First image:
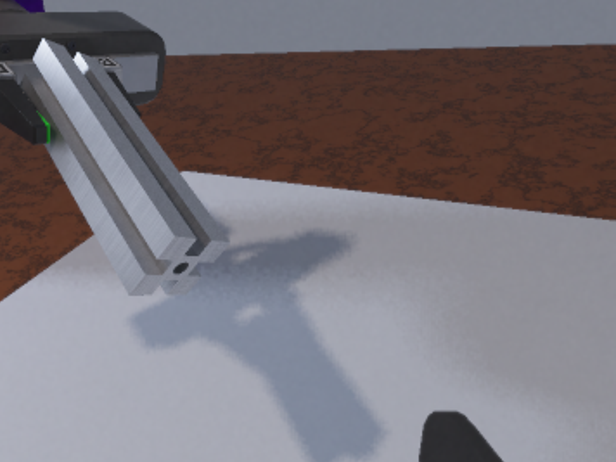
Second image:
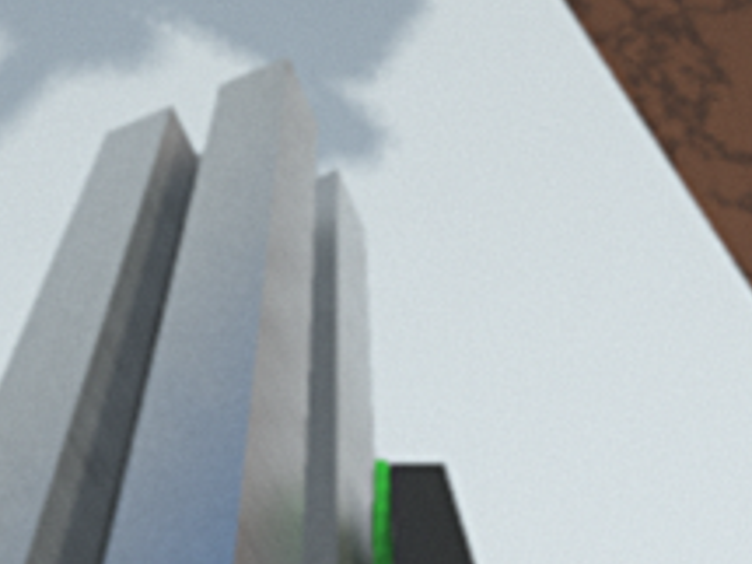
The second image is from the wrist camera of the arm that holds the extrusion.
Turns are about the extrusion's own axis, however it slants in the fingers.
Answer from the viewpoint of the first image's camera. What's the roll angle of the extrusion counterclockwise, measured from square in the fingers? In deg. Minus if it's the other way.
-24
